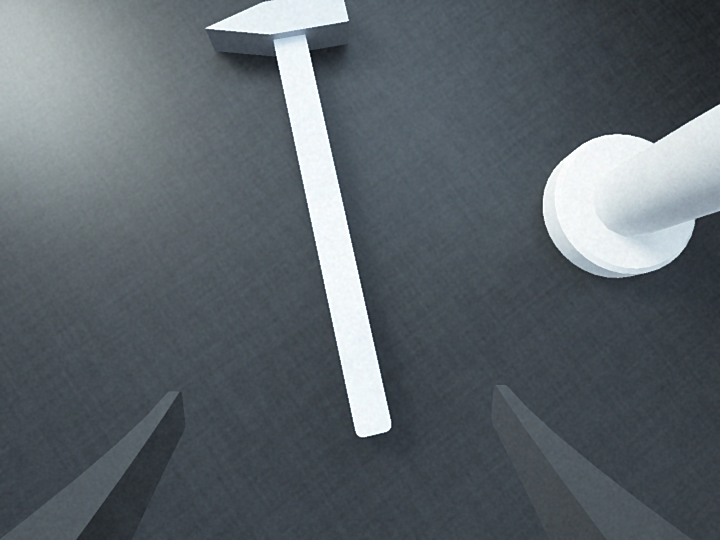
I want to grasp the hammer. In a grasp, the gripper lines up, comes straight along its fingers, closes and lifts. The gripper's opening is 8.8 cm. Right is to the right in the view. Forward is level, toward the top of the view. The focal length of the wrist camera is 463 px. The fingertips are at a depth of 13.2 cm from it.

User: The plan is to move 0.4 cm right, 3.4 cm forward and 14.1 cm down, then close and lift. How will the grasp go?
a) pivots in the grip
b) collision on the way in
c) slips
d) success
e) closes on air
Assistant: a

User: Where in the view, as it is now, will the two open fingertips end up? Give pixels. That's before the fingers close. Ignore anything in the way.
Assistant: (273, 315) and (420, 313)

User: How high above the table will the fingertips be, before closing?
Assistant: 1.1 cm

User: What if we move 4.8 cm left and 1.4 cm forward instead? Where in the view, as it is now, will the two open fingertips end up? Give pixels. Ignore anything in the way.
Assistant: (12, 356) and (326, 351)

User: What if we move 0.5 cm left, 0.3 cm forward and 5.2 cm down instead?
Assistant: (216, 381) and (438, 377)

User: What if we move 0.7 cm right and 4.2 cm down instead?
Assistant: (241, 391) and (475, 387)

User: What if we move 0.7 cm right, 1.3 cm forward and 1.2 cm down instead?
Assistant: (221, 357) and (498, 353)

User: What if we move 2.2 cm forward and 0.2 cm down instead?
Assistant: (190, 330) and (487, 326)

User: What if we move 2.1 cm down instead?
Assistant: (205, 399) and (471, 393)

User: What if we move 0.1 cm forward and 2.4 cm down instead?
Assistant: (207, 393) and (469, 388)

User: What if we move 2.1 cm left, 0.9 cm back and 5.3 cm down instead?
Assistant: (173, 414) and (398, 409)
